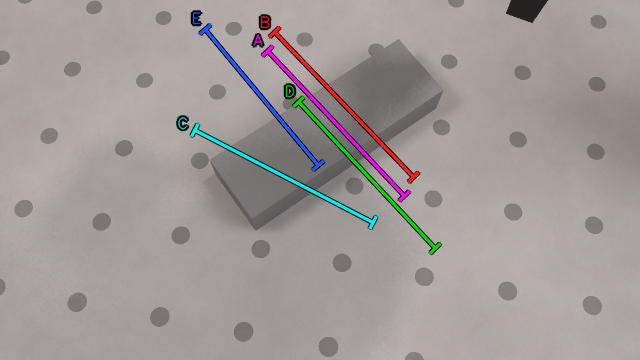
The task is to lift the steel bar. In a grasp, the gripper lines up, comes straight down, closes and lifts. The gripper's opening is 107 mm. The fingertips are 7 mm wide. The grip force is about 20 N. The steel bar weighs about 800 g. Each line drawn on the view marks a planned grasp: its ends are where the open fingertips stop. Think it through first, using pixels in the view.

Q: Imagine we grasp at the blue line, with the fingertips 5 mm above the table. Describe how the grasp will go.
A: Open fingertips: [205, 29] and [318, 165]
Way in: a finger hits the steel bar at [322, 150].
Answer: A finger hits the steel bar on the way in.
